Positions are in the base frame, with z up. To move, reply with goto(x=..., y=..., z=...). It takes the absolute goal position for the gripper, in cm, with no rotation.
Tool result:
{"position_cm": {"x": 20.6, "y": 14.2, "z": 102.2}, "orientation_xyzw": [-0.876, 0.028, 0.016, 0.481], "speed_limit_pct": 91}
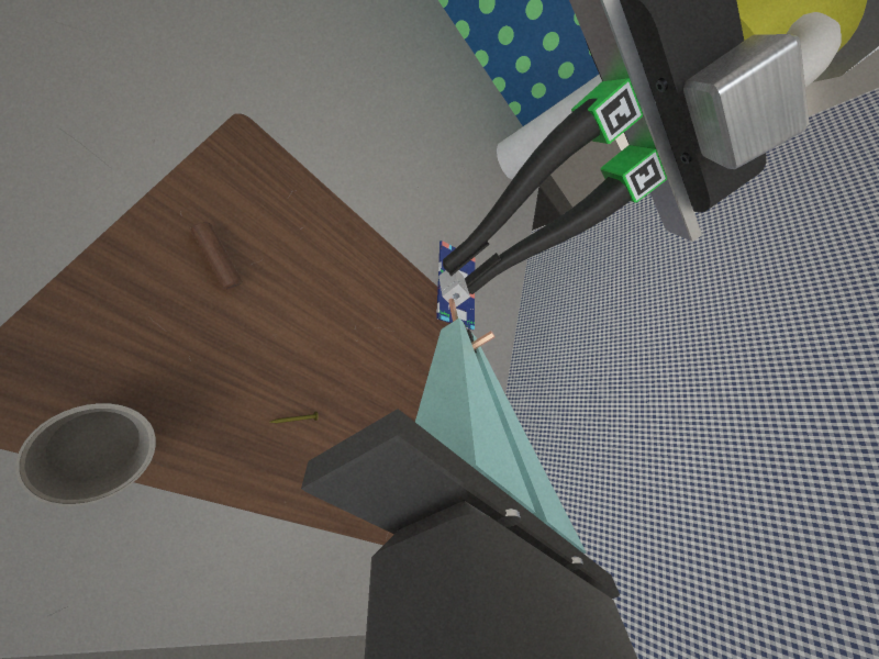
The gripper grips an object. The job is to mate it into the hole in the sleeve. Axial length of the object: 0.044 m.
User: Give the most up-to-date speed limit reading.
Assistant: 91%
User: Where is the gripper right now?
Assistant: {"x": 20.6, "y": 14.2, "z": 102.2}
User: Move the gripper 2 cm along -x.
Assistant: goto(x=18.6, y=14.2, z=102.2)
